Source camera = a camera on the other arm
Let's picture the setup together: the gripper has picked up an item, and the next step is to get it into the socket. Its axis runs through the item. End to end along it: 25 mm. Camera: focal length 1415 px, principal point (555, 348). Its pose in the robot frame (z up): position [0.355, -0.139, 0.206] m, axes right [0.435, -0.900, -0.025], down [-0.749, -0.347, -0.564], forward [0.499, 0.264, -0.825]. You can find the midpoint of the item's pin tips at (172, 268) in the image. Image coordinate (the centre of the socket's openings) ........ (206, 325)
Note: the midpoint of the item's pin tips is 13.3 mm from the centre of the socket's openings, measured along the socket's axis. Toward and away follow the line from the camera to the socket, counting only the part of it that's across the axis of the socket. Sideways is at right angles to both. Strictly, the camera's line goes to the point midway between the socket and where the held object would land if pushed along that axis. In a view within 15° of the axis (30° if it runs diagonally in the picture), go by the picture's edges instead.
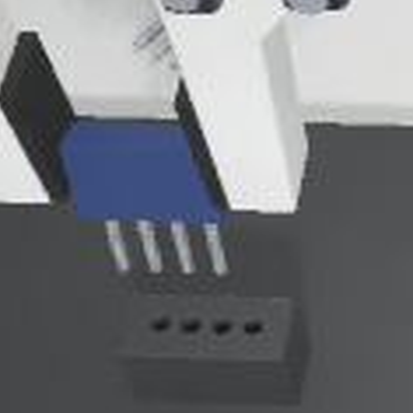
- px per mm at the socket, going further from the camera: 4.9
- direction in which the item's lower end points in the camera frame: [0.01, 0.72, 0.69]
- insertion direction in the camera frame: [0.03, 0.56, 0.83]
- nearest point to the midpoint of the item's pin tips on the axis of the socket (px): (186, 275)
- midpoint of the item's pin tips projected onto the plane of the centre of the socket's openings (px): (192, 318)

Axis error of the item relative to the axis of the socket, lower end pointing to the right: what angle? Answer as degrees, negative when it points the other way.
-6

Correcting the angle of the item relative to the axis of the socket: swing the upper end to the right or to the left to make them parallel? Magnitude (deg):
left, 6°

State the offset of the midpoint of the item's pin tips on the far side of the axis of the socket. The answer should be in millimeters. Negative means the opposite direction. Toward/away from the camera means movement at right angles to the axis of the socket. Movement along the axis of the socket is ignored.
2

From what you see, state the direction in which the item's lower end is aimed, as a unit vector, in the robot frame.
[-0.19, -0.08, -0.98]

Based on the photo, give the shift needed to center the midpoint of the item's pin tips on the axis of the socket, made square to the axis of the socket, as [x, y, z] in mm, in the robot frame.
[-0.3, -2.8, 0.0]

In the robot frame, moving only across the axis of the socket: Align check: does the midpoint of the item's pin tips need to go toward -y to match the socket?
yes

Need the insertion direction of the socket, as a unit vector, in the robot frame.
[0.00, 0.00, -1.00]

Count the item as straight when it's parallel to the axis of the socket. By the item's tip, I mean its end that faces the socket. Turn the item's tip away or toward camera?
away

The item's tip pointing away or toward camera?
toward
